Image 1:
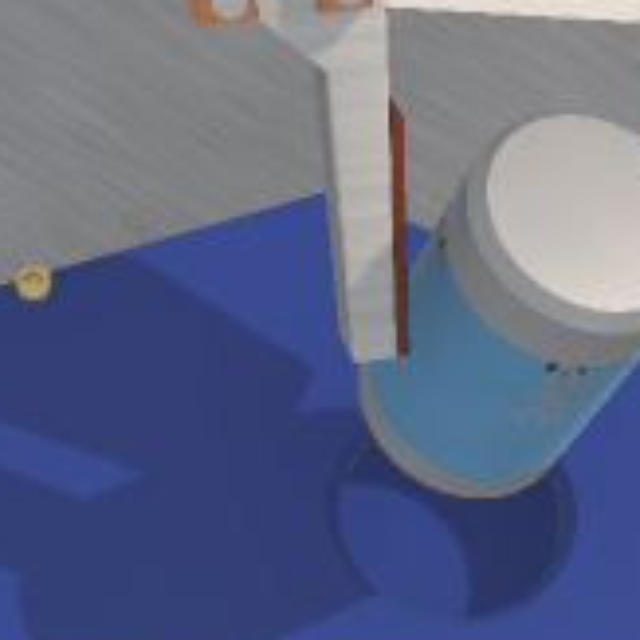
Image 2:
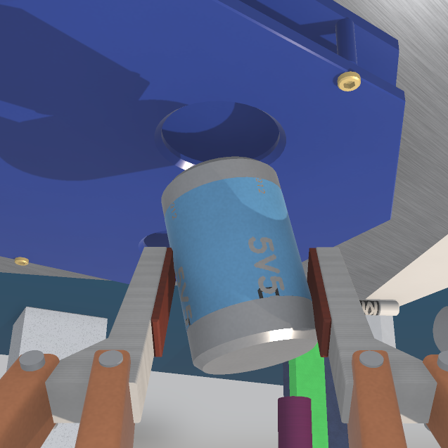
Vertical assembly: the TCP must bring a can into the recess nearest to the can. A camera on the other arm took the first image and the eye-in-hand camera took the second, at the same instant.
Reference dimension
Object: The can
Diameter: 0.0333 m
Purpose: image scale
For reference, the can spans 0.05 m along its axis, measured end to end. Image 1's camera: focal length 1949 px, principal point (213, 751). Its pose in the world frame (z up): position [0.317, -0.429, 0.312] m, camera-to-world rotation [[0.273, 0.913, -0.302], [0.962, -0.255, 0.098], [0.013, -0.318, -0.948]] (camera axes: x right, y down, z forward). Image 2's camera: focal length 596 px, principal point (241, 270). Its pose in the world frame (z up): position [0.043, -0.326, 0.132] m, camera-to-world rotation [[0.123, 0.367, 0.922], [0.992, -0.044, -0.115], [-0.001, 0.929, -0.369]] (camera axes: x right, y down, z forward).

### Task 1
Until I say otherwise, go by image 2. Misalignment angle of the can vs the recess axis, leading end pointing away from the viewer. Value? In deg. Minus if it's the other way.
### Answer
0
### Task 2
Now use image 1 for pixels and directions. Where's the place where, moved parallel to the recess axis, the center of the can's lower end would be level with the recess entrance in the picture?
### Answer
(442, 464)
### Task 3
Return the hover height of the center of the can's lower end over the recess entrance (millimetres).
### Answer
19.7
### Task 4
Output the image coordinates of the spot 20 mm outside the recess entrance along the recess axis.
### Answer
(468, 450)
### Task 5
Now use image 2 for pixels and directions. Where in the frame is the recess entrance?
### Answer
(220, 142)
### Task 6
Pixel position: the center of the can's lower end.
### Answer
(218, 186)
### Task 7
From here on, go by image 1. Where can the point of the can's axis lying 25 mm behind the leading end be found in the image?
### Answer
(520, 317)
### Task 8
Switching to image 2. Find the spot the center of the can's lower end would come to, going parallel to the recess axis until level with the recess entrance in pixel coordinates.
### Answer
(219, 127)
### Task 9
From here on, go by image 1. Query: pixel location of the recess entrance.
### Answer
(451, 508)
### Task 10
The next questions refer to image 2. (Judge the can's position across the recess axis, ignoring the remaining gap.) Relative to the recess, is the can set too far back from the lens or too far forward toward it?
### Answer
Too far forward toward the lens, 7.9 mm.
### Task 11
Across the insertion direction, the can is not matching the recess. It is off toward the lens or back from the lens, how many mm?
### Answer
Toward the lens, 7.9 mm.
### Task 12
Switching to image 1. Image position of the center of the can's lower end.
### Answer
(458, 405)
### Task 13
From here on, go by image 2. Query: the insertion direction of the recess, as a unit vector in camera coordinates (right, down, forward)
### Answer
[0.00, -0.93, 0.37]
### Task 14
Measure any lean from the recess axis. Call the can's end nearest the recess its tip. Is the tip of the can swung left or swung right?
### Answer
It's swung left.
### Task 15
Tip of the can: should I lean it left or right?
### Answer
Right.
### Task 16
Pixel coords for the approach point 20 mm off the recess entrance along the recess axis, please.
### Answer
(219, 200)
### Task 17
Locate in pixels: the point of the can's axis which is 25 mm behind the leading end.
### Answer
(237, 266)
